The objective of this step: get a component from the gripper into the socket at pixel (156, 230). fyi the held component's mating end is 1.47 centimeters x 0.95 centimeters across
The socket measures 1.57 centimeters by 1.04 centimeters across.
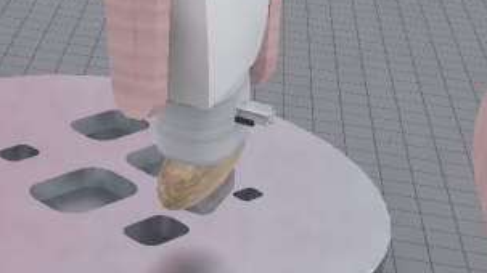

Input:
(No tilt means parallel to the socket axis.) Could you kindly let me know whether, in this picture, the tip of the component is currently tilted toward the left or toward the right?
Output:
The tip is tilted toward the right.
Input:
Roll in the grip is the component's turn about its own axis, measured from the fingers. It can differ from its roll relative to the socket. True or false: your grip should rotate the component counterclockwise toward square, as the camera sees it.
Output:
False
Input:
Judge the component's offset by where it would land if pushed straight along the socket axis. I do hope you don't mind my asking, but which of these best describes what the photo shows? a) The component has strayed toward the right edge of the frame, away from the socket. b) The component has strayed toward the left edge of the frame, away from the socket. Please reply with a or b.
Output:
a
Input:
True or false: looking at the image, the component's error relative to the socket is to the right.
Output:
True
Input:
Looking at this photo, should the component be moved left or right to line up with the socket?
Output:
It should be moved left.
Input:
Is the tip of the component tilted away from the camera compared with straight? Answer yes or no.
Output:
yes
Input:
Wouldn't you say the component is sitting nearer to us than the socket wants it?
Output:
No
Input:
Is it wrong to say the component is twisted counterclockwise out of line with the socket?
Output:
No
